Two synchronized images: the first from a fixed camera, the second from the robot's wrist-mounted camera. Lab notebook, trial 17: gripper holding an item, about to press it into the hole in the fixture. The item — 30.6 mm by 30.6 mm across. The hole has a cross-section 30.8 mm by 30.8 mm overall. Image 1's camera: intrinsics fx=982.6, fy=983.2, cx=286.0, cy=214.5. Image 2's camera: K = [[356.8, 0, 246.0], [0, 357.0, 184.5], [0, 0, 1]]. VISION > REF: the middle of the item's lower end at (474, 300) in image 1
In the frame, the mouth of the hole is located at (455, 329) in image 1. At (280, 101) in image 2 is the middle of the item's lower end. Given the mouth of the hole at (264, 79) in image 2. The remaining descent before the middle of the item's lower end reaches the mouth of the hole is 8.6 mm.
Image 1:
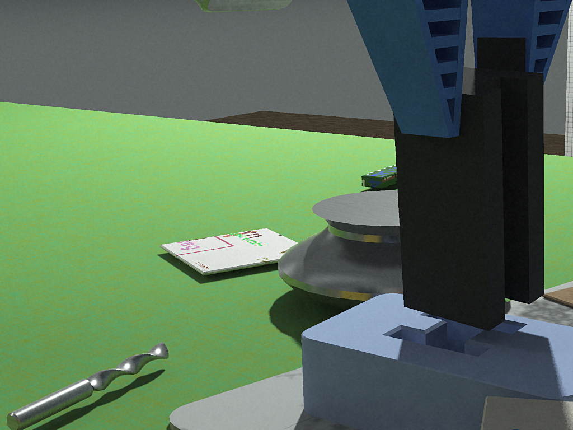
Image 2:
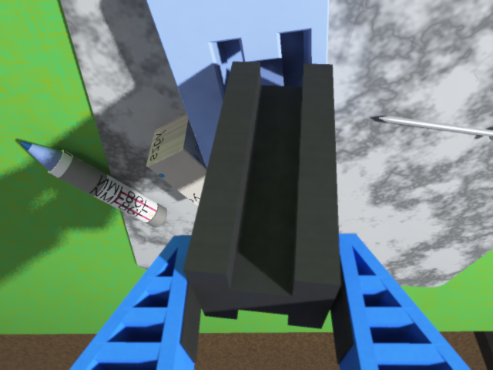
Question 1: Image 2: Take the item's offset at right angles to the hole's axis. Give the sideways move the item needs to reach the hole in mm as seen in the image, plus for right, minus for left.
-5.1 mm
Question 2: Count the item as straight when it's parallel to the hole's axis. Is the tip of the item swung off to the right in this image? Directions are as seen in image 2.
Yes.
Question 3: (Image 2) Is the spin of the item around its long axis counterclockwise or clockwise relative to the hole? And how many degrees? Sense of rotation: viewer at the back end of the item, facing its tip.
6° clockwise
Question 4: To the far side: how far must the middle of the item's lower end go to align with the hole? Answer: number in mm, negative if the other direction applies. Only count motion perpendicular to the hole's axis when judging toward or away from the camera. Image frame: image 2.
-3.4
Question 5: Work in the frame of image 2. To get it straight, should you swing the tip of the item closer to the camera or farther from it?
farther
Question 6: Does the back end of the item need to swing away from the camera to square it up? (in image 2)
No
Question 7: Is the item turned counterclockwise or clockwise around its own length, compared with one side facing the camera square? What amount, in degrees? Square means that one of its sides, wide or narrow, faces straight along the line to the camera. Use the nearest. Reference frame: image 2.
3° counterclockwise
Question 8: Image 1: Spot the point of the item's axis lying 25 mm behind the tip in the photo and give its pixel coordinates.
(471, 224)
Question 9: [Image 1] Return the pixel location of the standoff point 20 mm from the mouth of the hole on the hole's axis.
(455, 267)
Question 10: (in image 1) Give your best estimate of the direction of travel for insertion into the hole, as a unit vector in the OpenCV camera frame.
[0.04, 0.97, 0.23]
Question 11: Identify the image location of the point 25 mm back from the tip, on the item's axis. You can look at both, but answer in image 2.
(275, 157)
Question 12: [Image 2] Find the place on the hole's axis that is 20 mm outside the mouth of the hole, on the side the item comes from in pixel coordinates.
(265, 117)
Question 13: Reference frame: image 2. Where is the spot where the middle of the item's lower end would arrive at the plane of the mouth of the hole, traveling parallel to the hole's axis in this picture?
(279, 86)
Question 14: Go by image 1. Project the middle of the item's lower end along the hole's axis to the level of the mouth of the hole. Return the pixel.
(473, 327)
